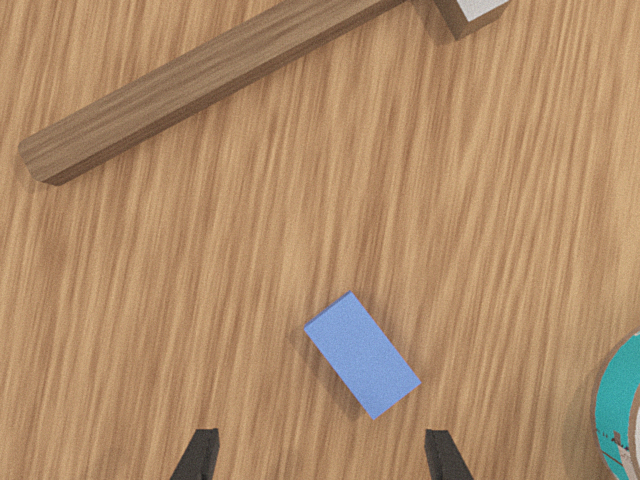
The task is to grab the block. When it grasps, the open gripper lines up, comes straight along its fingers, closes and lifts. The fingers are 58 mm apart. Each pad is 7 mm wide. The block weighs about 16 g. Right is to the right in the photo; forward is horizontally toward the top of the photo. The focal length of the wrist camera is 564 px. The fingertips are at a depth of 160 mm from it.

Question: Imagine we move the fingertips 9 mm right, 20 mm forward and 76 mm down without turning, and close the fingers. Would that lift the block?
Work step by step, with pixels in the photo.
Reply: Open fingertips: [274, 330] and [413, 330]
Their height above the table: 6 mm
Way in: clear.
The fingers overlap it by 12 mm from their tips.
Width at the pads: 32 mm
Once gripped, the pads press on it about 5° from head-on.
Weight: about 16 g
Center of mass: [361, 352]
The pads can hold that.
Answer: Yes.

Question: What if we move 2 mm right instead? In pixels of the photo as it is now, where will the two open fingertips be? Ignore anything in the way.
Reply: [225, 436] and [430, 437]

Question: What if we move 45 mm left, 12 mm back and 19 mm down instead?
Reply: [86, 456] and [270, 456]

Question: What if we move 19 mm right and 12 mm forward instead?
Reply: [287, 395] and [492, 396]
